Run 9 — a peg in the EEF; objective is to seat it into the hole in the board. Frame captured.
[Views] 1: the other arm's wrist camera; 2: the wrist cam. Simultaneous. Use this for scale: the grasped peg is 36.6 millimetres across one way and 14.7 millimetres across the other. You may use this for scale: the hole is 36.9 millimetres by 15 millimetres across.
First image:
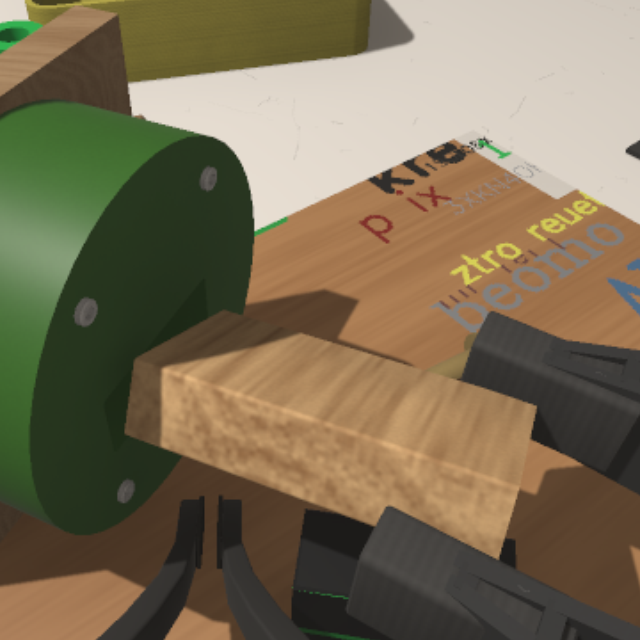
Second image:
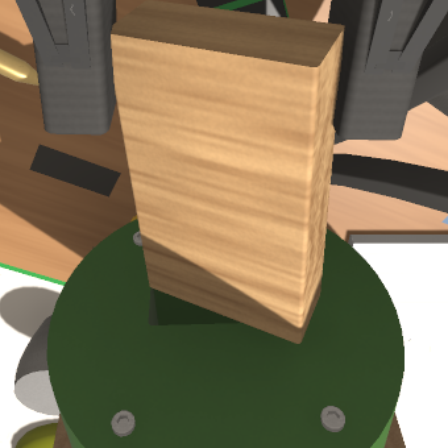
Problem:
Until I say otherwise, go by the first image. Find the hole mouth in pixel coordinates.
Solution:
(161, 361)
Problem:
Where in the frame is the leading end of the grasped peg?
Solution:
(179, 366)
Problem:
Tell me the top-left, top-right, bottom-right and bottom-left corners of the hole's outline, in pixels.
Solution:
(204, 276), (209, 327), (114, 454), (103, 403)
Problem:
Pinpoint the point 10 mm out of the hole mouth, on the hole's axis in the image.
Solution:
(206, 377)
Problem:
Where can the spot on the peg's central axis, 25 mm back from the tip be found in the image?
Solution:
(299, 406)
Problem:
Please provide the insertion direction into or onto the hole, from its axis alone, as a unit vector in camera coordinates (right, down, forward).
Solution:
[-0.90, -0.28, 0.33]
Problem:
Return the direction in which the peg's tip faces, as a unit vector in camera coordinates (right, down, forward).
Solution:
[-0.91, -0.26, 0.32]
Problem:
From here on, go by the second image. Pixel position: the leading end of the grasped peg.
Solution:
(232, 289)
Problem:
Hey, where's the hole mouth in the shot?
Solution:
(227, 296)
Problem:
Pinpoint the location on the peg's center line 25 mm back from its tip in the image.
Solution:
(229, 208)
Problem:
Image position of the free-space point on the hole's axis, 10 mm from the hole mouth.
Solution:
(227, 267)
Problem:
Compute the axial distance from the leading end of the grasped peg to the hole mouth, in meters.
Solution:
0.005
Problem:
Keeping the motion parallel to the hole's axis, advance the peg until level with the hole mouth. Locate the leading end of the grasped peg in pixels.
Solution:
(233, 302)
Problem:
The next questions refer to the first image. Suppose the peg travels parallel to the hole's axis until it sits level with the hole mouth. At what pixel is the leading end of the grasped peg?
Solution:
(157, 358)
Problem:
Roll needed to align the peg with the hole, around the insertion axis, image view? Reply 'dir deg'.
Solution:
ccw 28
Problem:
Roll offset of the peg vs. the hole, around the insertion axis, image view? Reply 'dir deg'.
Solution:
cw 28
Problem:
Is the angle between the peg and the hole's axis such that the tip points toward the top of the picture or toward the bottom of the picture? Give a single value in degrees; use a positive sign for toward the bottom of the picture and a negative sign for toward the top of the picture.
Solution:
2
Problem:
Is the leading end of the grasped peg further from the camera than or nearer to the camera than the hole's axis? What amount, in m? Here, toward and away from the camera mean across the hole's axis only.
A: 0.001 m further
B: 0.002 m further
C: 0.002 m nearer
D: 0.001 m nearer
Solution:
C
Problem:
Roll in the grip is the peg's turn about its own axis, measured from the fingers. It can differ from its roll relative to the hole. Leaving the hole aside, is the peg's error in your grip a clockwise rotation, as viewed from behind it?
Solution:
Yes
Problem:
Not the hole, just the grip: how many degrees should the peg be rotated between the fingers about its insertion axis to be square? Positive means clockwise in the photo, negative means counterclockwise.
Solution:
-27°
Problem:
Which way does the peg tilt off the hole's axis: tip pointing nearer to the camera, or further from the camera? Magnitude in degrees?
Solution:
0°
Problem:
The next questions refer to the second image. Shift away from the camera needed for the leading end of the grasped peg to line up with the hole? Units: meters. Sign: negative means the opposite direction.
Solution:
0.002
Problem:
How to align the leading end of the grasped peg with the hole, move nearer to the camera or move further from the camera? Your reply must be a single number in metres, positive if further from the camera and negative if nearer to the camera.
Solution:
0.002
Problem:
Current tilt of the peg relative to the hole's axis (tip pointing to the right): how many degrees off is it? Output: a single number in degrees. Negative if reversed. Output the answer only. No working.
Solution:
1
